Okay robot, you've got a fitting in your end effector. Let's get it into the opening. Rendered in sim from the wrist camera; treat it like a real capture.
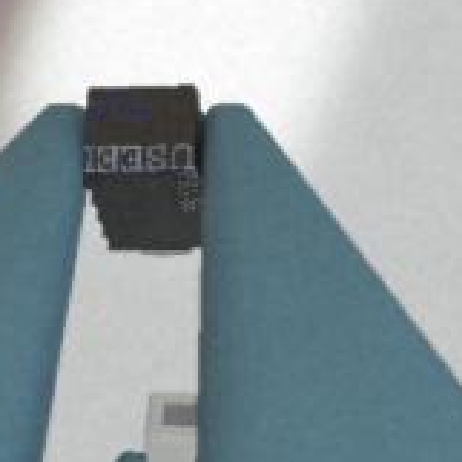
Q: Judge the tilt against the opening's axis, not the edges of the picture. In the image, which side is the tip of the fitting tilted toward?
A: Right
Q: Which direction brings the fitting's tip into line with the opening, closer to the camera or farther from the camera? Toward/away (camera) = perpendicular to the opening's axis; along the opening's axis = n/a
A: Closer
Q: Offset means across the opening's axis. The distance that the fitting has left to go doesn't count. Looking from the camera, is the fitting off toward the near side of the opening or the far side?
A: Far side
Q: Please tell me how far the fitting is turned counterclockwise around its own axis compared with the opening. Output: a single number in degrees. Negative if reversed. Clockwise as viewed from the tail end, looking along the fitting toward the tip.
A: 4
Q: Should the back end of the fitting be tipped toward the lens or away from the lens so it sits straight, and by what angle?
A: Away from the lens, 26°
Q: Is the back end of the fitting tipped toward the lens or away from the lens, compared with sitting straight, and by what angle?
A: Toward the lens, 26°
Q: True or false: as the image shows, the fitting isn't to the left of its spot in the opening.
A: False
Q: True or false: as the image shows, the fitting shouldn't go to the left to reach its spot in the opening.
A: True
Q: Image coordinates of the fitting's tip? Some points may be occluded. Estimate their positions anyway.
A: (169, 250)
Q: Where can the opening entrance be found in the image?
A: (186, 414)
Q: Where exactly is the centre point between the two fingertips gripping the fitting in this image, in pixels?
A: (148, 133)
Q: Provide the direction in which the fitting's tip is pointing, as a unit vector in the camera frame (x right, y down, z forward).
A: [0.02, 0.44, 0.90]
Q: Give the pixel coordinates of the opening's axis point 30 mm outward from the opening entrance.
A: (175, 236)
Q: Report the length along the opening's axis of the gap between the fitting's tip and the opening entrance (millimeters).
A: 24.7
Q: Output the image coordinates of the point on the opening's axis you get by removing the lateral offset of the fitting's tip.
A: (177, 270)
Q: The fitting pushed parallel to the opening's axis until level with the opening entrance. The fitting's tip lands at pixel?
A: (179, 394)
